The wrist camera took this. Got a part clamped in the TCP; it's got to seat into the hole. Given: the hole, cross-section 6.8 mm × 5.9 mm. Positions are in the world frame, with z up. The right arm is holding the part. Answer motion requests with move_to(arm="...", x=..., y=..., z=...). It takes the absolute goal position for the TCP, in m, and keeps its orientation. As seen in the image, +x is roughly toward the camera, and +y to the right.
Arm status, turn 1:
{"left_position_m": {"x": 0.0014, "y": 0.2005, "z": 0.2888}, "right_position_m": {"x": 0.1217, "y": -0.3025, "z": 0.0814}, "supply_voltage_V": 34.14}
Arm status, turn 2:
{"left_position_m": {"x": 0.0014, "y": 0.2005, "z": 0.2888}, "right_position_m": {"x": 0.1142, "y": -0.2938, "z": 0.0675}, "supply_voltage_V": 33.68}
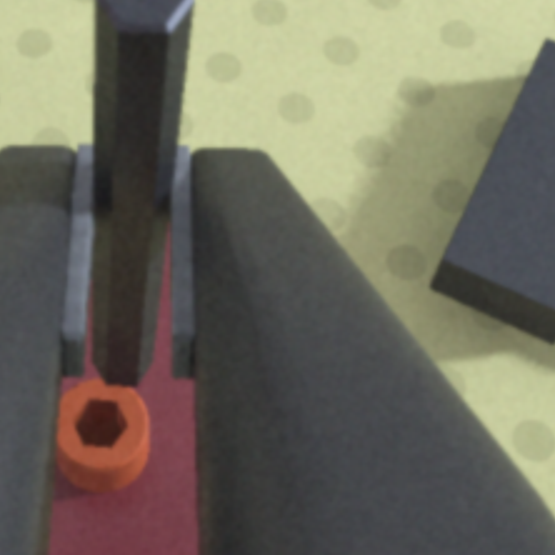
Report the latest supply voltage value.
33.68 V

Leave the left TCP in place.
move_to(arm="left", x=0.0014, y=0.2005, z=0.2888)

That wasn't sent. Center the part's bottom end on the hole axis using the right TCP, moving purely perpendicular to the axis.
move_to(arm="right", x=0.1128, y=-0.2968, z=0.0675)
